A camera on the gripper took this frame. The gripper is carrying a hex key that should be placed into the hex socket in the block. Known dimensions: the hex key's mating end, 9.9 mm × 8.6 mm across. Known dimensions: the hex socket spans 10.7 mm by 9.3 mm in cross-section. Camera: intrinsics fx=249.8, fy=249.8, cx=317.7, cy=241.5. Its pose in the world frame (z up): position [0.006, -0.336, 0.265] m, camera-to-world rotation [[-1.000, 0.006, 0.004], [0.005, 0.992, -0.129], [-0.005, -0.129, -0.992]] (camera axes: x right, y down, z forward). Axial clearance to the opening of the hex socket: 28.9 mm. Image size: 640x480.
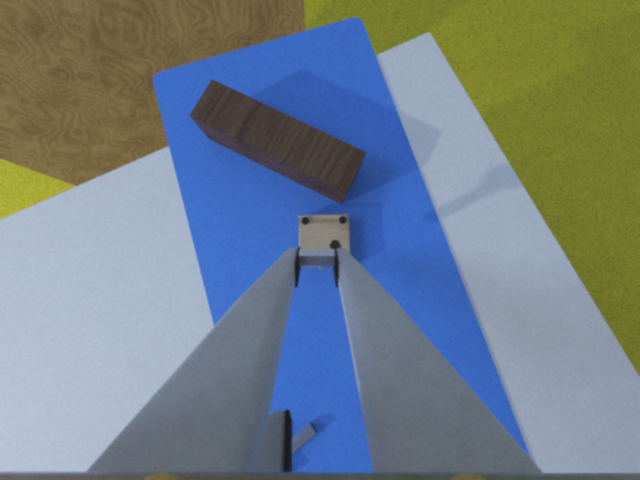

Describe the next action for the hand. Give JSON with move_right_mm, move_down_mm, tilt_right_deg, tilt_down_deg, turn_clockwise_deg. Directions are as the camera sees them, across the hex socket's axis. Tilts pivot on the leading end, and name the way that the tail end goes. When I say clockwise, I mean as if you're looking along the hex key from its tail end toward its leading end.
{"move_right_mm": 9.6, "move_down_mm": -17.4, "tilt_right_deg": 1, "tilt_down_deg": 4, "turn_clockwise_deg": -2}

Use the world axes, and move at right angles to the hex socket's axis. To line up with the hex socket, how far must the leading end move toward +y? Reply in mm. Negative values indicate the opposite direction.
-17.4

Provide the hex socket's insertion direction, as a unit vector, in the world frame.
[0.00, 0.00, -1.00]

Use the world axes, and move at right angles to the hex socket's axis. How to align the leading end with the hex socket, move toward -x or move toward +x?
-x

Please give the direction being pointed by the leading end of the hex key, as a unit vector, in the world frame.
[-0.02, 0.08, -1.00]
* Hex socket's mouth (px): (335, 245)
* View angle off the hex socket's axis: 8°
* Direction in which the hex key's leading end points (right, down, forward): [0.02, 0.21, 0.98]
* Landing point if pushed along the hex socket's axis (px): (324, 266)
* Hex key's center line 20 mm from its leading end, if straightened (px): (325, 264)
